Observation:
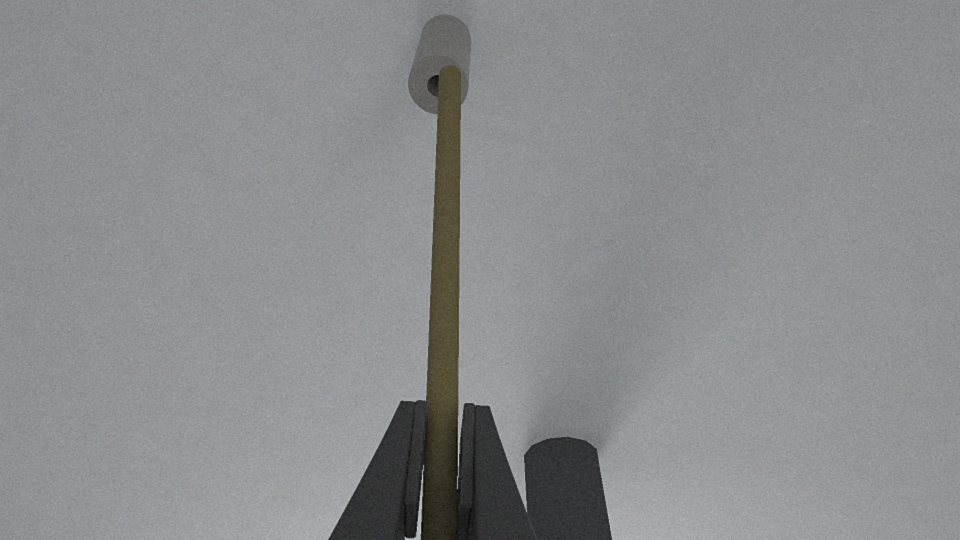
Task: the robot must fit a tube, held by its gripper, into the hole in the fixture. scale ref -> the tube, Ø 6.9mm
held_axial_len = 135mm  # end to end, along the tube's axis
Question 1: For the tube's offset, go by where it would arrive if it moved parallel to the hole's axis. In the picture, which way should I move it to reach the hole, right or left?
left
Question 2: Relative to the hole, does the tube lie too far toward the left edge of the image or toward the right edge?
It lies too far toward the right edge.
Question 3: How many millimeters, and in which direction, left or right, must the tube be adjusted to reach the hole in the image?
3.2 mm, left
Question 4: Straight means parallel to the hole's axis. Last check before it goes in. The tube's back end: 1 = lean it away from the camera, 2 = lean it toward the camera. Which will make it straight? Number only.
2
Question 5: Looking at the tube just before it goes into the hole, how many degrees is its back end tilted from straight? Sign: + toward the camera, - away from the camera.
-18°
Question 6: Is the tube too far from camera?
No
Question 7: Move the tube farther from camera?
Yes
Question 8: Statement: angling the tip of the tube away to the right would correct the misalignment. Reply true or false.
true
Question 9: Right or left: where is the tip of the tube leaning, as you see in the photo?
left
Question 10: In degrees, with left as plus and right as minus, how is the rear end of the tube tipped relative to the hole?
-5°
